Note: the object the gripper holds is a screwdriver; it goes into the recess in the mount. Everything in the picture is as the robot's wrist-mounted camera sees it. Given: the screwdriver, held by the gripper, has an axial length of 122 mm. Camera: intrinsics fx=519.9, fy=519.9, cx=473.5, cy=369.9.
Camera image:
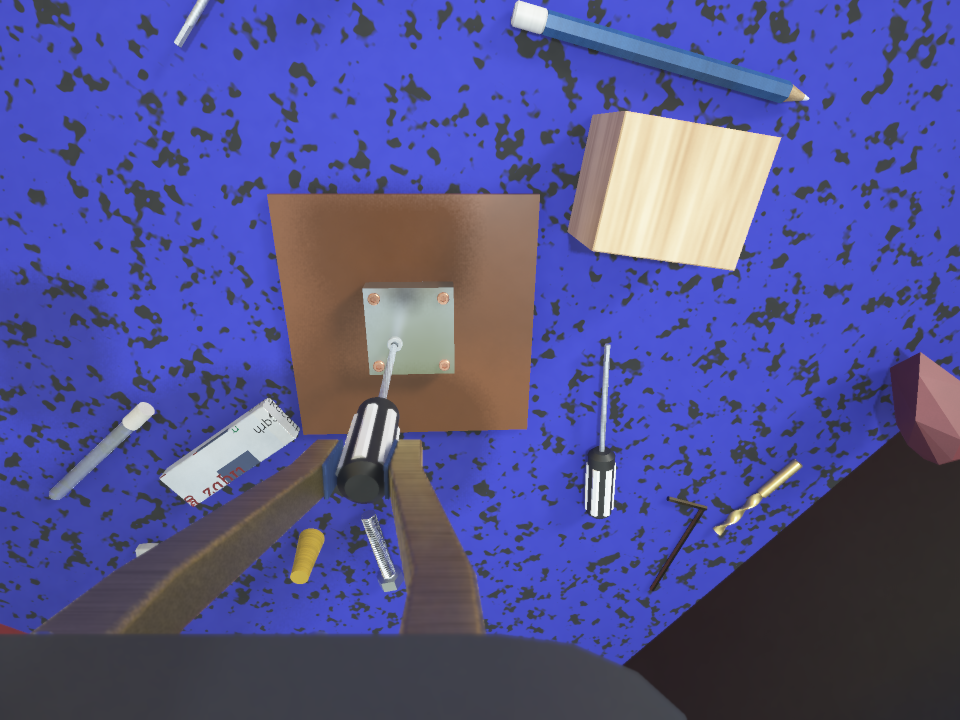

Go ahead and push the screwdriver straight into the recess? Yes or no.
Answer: Yes. It's lined up and straight, so slide it straight in.

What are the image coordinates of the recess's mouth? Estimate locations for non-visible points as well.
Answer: [394, 345]

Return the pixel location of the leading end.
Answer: [393, 346]

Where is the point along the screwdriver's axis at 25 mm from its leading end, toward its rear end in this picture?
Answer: [389, 365]

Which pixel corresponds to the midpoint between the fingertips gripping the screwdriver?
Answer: [369, 455]

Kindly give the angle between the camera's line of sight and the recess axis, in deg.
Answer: 22.3

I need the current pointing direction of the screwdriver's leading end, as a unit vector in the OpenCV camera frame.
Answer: [-0.06, -0.41, 0.91]

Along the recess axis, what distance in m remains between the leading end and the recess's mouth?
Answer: 0.002 m

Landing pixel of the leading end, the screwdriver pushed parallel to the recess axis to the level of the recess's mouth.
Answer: [394, 345]

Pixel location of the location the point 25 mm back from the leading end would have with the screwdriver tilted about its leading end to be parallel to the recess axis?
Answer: [389, 365]
